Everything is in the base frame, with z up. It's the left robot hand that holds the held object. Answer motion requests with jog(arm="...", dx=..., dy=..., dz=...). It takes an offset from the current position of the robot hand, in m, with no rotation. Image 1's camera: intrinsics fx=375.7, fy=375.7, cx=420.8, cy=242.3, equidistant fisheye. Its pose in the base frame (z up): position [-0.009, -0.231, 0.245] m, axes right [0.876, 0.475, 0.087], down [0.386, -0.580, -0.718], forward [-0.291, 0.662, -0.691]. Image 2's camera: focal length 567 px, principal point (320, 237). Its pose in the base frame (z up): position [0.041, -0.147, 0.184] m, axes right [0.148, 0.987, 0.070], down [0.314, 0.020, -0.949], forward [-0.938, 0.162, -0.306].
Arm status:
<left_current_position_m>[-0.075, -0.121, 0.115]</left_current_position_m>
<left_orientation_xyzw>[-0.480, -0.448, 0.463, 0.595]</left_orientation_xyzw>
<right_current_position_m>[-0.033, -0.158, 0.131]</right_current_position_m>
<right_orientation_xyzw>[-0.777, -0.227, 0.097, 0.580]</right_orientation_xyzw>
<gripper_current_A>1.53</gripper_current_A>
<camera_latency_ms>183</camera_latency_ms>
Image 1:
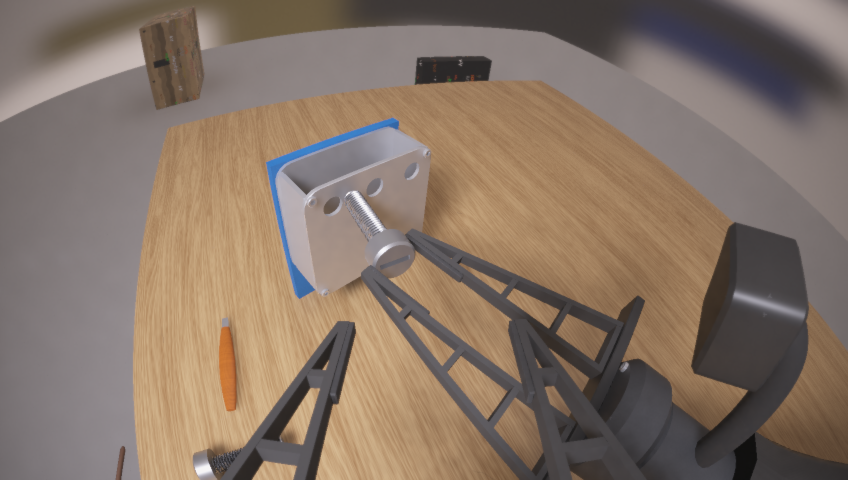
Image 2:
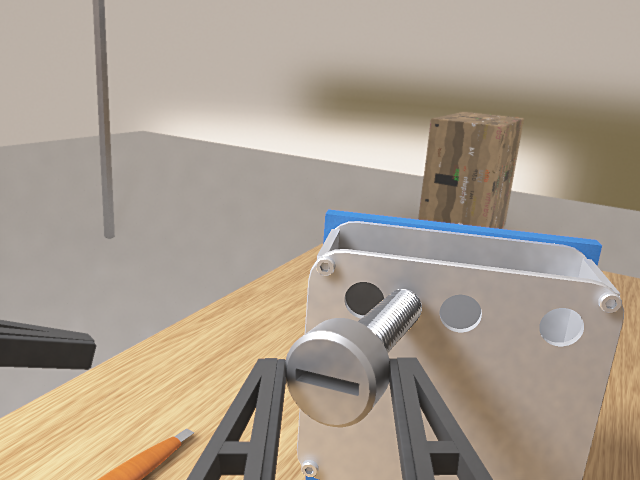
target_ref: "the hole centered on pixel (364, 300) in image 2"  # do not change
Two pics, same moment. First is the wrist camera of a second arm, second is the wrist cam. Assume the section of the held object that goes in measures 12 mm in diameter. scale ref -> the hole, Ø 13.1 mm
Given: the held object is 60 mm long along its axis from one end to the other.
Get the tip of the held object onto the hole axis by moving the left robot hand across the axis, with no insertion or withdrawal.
jog(arm="left", dx=-0.004, dy=-0.012, dz=-0.001)
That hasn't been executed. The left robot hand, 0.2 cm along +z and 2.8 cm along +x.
jog(arm="left", dx=0.028, dy=0.000, dz=0.002)
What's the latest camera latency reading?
183 ms
